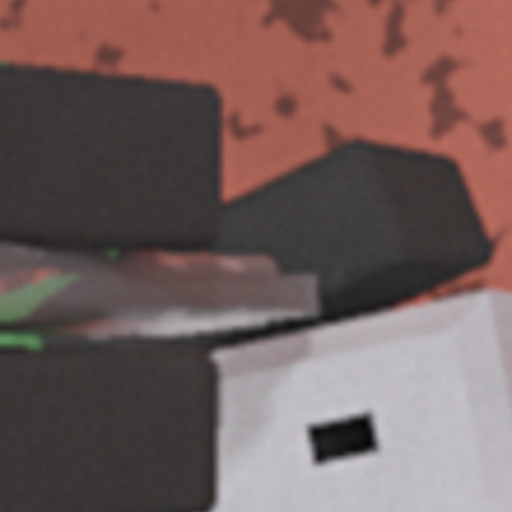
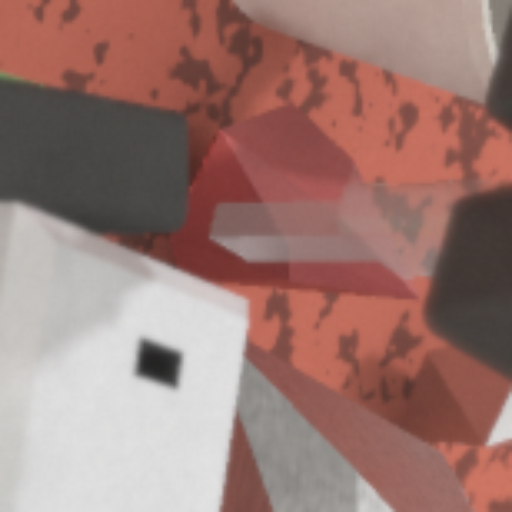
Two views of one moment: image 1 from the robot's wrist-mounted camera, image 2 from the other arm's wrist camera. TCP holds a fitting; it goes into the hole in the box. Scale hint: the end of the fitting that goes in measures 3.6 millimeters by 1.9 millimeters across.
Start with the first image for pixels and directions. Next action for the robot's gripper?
Roll the fitting 5 degrees anticlockwise, as seen from its tail end. Move the fitting 7.2 mm toward the bottom of the picture and 1.6 mm toward the viewer. Then guide it straight in.

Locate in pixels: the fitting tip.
x=286, y=298

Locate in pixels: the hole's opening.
x=342, y=438

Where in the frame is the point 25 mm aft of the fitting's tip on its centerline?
x=69, y=294

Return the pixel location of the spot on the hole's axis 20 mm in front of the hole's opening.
x=186, y=449

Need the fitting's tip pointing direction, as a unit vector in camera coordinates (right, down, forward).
[0.26, 0.00, 0.96]

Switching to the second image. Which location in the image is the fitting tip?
x=231, y=232

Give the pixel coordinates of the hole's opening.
x=159, y=363

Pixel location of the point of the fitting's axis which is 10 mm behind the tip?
x=380, y=230

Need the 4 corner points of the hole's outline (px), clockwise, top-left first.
x=139, y=335, x=183, y=352, x=178, y=390, x=133, y=375

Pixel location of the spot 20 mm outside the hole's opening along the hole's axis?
x=463, y=367

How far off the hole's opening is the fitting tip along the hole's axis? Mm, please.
3.8 mm

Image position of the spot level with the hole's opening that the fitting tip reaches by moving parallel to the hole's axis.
x=177, y=234

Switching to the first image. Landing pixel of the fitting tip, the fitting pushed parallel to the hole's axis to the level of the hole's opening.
x=313, y=299

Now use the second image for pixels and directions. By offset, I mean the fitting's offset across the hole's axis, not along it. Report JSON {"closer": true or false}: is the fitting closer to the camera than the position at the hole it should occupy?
{"closer": false}
